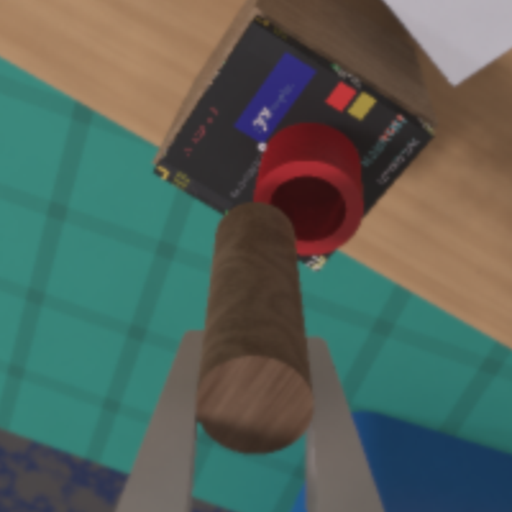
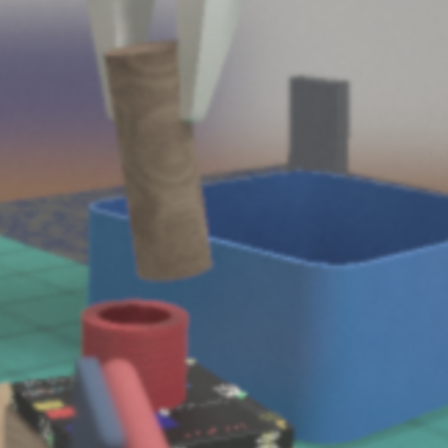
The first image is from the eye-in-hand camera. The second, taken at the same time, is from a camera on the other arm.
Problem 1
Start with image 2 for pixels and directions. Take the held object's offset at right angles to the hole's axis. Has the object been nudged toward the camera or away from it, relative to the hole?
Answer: Toward it
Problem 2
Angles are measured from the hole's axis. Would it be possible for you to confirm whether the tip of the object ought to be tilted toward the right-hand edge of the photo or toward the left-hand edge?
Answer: It ought to be tilted toward the left-hand edge.
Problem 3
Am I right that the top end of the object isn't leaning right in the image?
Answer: Yes
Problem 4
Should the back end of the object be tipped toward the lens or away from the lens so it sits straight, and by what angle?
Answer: Away from the lens, 2°
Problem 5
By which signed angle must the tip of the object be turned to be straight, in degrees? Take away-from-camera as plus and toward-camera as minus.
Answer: -2°
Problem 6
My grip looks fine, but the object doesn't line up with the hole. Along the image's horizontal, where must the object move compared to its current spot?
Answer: To the left of it.
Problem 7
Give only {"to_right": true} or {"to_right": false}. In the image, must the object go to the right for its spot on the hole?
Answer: {"to_right": false}
